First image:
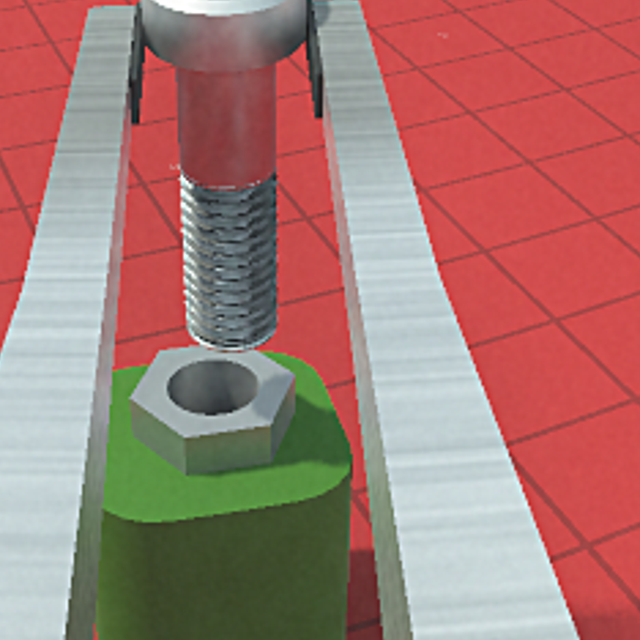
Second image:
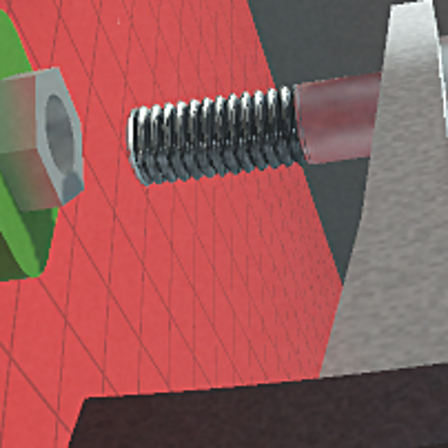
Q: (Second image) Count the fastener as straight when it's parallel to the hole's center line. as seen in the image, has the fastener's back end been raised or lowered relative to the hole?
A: it's been lowered.

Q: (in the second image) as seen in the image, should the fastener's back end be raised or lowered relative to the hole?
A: it should be raised.

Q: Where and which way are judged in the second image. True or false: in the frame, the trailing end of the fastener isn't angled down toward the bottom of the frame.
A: False

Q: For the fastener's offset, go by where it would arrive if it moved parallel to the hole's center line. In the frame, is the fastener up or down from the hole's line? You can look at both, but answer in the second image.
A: It's down from the line in the frame.

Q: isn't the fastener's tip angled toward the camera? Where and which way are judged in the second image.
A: no

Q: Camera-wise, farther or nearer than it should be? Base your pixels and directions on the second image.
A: Nearer

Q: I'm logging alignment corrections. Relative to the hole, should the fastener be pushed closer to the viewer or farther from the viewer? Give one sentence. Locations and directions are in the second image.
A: It should be pushed farther from the viewer.

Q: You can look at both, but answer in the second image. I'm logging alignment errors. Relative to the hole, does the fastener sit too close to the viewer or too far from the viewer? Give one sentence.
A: It sits too close to the viewer.
